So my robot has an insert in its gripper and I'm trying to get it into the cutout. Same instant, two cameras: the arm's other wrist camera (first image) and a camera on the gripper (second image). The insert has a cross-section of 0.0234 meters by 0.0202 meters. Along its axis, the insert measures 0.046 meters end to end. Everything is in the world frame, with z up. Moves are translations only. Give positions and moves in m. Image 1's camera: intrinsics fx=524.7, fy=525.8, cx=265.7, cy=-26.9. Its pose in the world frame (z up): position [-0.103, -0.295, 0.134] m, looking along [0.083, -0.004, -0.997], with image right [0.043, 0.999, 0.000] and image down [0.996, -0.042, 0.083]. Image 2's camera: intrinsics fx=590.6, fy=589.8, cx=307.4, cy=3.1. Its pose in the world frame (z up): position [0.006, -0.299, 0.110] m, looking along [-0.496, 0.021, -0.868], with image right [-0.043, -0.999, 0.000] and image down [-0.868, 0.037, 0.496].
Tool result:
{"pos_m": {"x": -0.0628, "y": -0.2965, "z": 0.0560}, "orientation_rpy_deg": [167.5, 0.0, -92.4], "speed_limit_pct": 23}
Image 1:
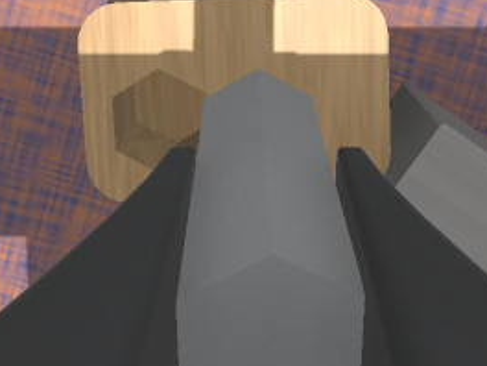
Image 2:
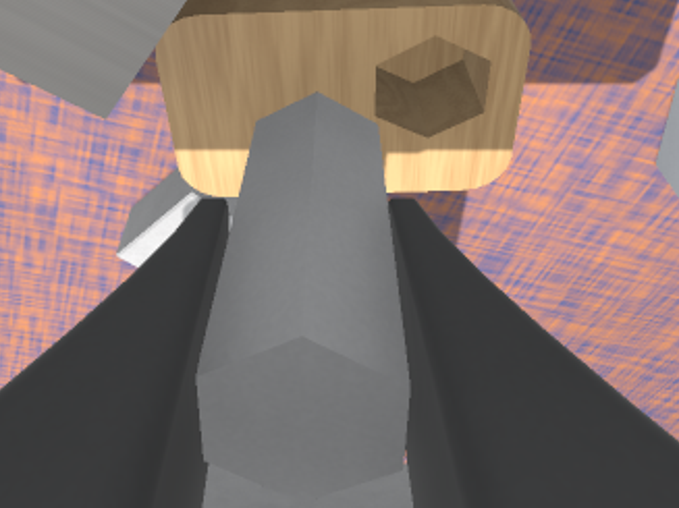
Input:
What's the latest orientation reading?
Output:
[167.5, 0.0, -92.4]
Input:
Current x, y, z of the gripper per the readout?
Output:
{"x": -0.0628, "y": -0.2965, "z": 0.0560}
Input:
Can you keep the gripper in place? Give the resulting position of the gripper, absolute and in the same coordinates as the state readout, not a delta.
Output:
{"x": -0.0628, "y": -0.2965, "z": 0.0560}
